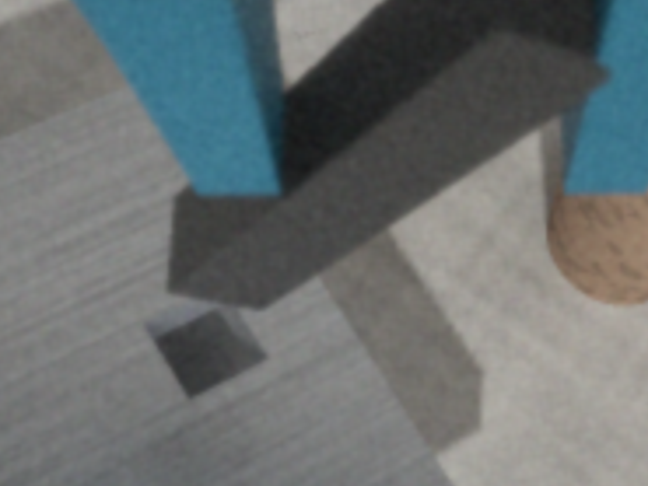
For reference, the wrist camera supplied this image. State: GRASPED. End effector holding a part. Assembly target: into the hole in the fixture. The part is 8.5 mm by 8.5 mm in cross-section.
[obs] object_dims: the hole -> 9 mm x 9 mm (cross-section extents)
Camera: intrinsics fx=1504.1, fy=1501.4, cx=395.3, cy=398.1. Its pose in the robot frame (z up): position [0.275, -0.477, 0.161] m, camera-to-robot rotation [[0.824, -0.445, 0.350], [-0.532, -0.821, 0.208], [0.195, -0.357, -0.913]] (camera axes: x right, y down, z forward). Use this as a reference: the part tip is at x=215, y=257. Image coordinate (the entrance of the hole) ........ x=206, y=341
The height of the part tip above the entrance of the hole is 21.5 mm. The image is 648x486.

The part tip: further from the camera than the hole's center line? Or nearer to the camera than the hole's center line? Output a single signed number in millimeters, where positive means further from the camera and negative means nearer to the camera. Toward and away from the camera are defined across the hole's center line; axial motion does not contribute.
-1.6
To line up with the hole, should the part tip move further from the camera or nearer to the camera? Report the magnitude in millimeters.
further, 1.6 mm
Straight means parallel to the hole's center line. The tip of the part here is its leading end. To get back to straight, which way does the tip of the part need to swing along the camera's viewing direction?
Toward the camera
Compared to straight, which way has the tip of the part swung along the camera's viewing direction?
Away from the camera
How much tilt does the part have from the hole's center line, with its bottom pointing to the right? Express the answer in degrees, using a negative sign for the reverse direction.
-18
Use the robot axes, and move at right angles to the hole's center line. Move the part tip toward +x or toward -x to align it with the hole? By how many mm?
+x, 1.6 mm
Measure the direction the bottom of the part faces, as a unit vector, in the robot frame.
[-0.19, 0.25, -0.95]
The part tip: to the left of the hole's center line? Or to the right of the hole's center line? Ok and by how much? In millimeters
left, 0.7 mm
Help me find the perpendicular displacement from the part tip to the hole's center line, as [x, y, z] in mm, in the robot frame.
[1.6, 0.8, 0.0]
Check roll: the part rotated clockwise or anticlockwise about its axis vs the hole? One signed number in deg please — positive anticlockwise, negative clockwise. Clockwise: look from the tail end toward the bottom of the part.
-32
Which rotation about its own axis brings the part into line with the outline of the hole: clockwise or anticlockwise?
anticlockwise
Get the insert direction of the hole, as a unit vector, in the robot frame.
[0.00, 0.00, -1.00]
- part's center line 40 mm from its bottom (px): x=456, y=65
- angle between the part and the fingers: 30°
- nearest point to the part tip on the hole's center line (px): x=226, y=241
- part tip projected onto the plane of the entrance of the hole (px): x=196, y=355
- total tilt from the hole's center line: 18°
